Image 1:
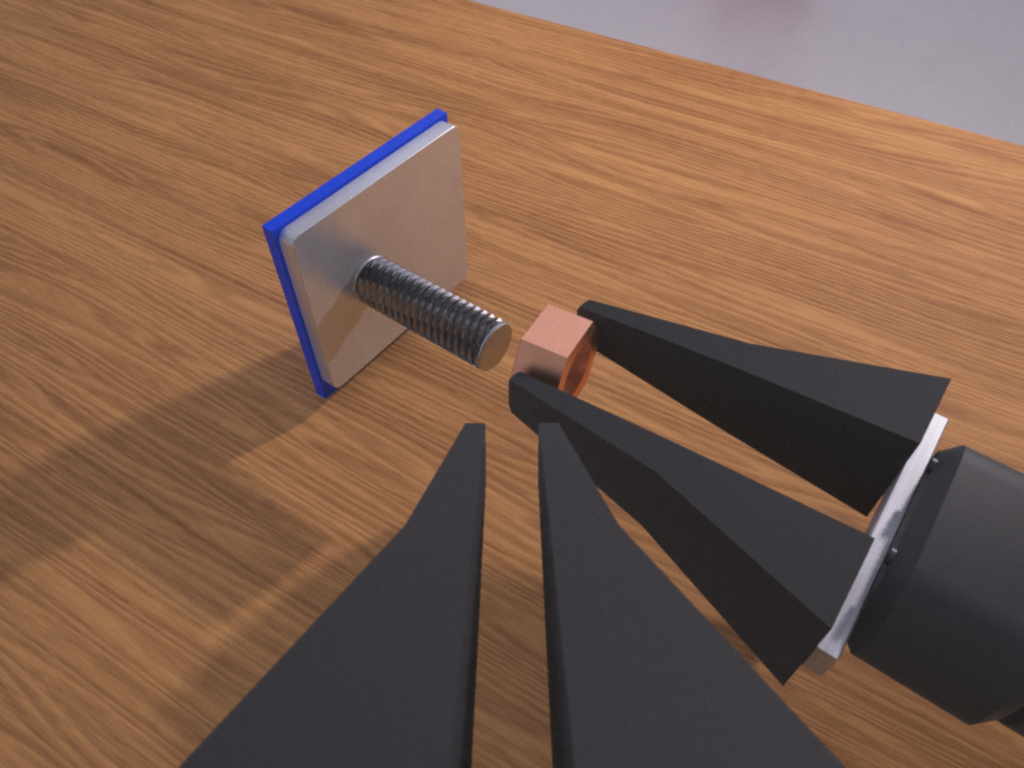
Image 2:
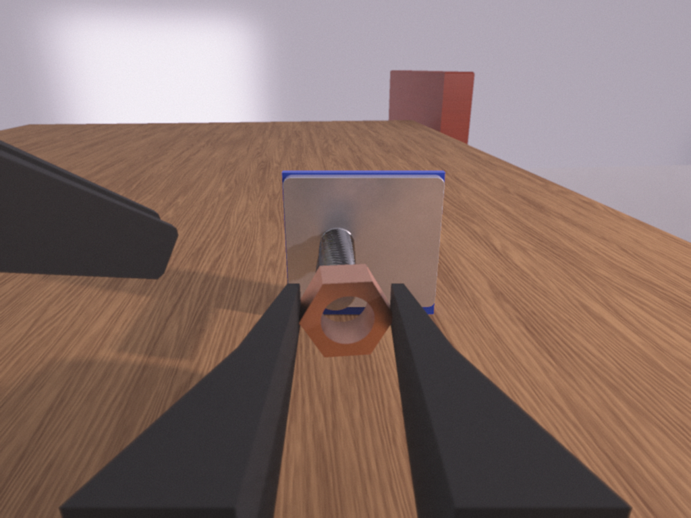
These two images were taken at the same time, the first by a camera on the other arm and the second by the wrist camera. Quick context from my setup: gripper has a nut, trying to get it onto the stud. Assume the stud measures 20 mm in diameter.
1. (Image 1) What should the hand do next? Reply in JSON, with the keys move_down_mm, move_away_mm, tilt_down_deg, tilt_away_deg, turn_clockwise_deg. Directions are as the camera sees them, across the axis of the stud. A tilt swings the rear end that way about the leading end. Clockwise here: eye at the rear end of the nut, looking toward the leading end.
{"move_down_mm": 4.5, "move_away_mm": 0.2, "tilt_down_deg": 5, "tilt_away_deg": -4, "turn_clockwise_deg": 0}
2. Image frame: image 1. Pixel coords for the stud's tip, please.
[496, 347]
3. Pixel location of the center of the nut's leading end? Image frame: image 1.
[533, 353]
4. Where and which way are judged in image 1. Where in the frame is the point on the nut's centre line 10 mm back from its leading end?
[559, 363]
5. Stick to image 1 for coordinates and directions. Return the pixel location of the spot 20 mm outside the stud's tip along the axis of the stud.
[542, 373]
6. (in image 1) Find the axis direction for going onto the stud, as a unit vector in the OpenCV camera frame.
[-0.80, -0.46, 0.38]
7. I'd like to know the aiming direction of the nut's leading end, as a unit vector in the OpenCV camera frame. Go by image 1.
[-0.87, -0.38, 0.32]
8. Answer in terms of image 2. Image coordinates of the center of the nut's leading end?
[342, 300]
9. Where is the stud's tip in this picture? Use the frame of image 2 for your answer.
[335, 291]
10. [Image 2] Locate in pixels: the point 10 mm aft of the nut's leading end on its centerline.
[345, 311]
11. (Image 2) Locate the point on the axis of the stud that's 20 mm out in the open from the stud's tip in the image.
[334, 313]
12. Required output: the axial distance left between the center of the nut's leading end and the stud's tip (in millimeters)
13.4
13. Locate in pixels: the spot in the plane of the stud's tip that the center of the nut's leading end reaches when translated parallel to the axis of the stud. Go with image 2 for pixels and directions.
[343, 286]
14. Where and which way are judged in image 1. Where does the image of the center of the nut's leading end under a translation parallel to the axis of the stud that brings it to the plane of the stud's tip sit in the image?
[502, 336]
